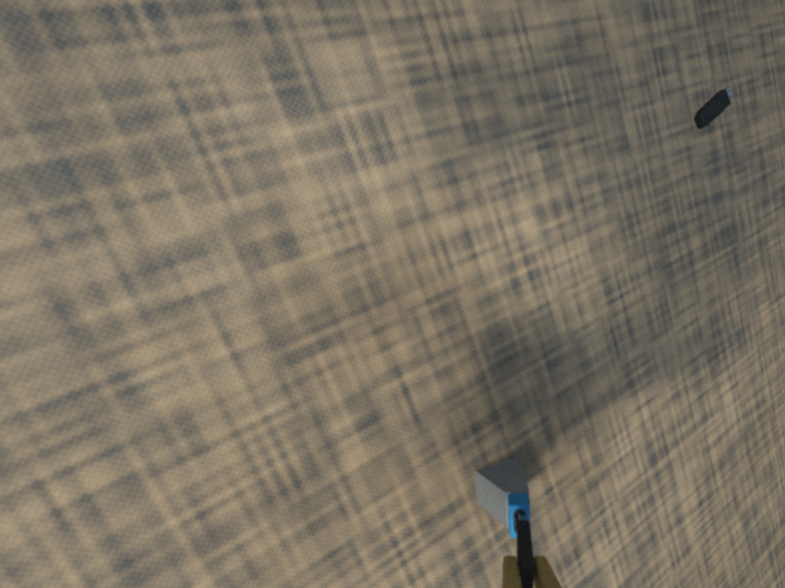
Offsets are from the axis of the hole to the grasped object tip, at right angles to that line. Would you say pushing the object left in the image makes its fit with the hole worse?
No

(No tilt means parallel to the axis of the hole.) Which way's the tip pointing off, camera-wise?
Away from the camera.

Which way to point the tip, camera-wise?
Toward the camera.

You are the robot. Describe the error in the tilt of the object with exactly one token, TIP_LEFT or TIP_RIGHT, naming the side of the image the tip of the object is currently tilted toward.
TIP_RIGHT

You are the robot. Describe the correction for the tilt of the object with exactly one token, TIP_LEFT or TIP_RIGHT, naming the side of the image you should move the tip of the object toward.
TIP_LEFT
